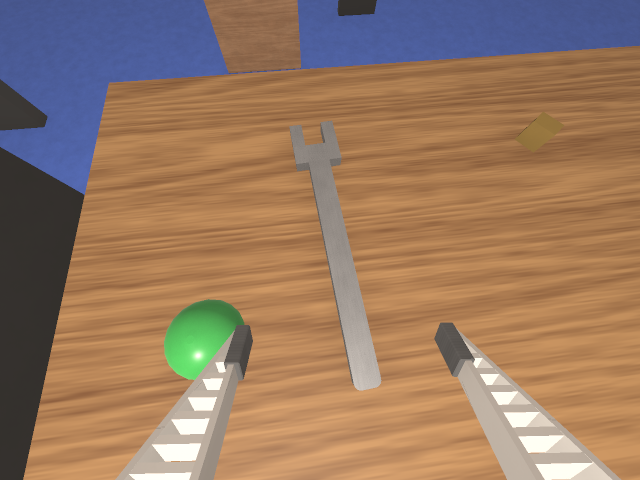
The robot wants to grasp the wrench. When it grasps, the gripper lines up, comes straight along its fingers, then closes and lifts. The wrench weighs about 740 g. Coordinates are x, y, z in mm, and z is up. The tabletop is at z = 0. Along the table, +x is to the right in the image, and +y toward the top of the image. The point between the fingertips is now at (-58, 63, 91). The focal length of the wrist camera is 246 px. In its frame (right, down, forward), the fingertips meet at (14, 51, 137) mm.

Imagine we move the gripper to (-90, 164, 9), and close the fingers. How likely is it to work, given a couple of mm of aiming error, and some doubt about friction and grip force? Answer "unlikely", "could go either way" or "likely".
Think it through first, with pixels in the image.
Open fingertips: (249, 223) and (351, 223)
Their height above the table: 9 mm
Way in: clear.
The fingers overlap it by 14 mm from their tips.
Width at the pads: 22 mm
Once gripped, the pads press on it head-on.
Weight: about 740 g
Center of mass: (331, 222)
The pads can hold that.
Answer: likely

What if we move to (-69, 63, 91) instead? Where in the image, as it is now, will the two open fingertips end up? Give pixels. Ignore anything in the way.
(233, 333) and (418, 330)

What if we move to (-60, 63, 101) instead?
(243, 333) and (441, 331)

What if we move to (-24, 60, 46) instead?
(313, 336) and (454, 334)

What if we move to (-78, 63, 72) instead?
(227, 332) and (391, 330)

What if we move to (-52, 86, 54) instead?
(276, 298) and (417, 296)

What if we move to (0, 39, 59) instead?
(351, 372) and (508, 369)

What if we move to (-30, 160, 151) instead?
(301, 109) and (523, 111)

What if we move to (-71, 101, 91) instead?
(236, 265) and (406, 264)
